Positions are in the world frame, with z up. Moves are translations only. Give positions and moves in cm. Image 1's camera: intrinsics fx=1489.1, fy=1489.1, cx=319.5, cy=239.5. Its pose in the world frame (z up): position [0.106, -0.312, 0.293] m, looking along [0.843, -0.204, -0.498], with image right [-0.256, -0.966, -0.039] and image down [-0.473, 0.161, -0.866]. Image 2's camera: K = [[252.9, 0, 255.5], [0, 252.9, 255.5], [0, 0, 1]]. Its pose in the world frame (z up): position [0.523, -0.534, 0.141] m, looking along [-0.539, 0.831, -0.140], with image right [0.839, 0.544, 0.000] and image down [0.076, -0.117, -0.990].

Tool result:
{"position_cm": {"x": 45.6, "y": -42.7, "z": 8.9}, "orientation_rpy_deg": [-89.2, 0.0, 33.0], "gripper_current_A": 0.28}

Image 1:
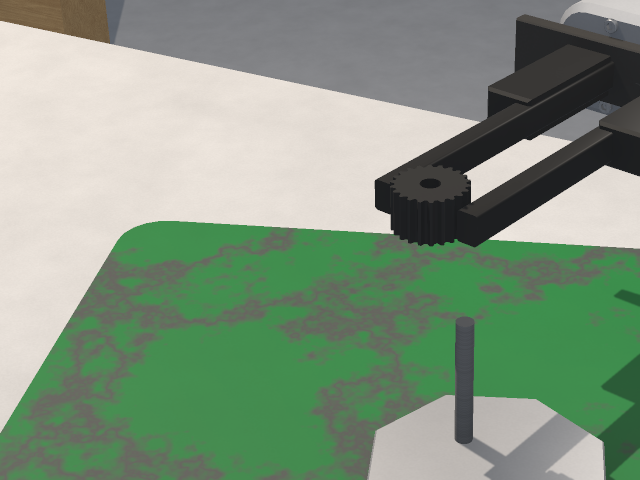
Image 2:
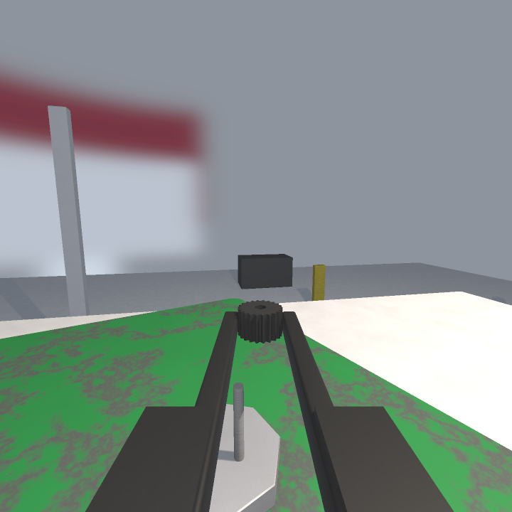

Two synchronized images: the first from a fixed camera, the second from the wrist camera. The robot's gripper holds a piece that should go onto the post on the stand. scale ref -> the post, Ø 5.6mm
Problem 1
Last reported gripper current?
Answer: 0.28 A
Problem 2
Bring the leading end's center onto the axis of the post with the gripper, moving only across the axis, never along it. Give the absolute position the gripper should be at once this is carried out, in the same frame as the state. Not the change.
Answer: {"x": 44.7, "y": -43.5, "z": 8.9}
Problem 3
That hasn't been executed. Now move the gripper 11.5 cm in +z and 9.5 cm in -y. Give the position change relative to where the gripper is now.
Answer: {"x": 0.0, "y": -9.5, "z": 11.5}
